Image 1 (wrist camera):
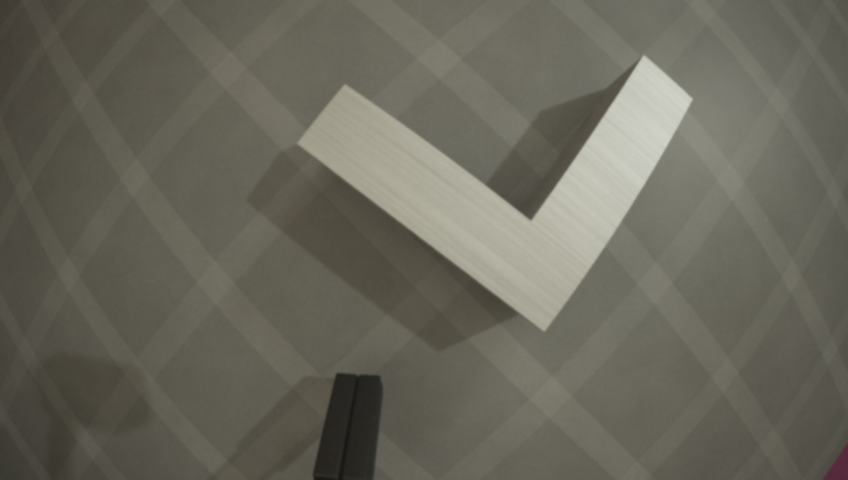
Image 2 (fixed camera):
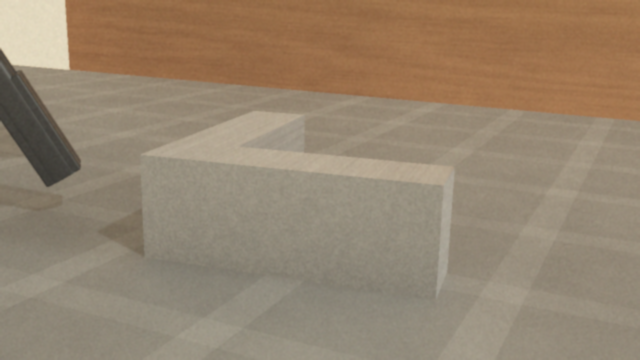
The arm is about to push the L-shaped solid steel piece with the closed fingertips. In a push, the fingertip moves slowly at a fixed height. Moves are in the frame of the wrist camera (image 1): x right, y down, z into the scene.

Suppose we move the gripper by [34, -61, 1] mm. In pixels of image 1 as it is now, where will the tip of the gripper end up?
[468, 188]

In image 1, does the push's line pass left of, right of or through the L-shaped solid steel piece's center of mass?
Left of it

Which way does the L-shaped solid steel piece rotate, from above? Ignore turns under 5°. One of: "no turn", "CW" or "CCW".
CW

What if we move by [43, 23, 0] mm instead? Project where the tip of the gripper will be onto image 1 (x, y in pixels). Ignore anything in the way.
[493, 452]

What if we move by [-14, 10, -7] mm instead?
[311, 424]

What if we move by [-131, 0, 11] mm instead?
[75, 346]
